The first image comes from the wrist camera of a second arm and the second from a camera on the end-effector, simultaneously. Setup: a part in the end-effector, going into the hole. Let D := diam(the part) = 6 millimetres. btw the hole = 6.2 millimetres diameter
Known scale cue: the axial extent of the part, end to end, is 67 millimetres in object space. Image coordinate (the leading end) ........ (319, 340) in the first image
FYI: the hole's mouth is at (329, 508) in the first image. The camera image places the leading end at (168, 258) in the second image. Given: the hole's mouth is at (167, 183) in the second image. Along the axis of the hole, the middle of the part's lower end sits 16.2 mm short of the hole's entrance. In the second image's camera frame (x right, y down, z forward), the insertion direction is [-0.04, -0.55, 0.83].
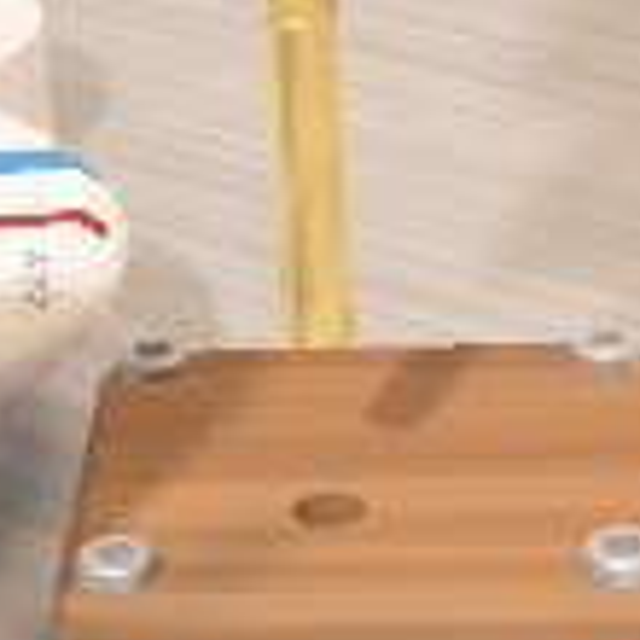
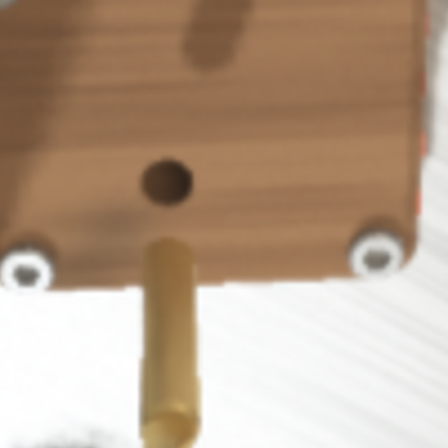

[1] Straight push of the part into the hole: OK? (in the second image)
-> Yes. It's lined up and straight, so push it straight in.
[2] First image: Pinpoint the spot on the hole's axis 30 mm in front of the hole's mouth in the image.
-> (311, 191)
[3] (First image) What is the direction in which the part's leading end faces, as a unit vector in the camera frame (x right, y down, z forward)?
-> [0.09, 0.92, 0.39]
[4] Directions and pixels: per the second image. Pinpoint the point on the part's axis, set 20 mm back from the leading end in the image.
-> (169, 367)
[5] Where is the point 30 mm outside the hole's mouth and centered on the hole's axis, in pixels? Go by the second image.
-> (169, 332)
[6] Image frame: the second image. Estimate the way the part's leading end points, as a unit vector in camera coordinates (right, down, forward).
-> [-0.04, -0.55, 0.83]
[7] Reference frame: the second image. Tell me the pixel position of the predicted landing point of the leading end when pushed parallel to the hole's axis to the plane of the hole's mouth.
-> (167, 182)
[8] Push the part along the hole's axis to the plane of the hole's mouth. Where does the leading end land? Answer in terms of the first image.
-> (329, 507)
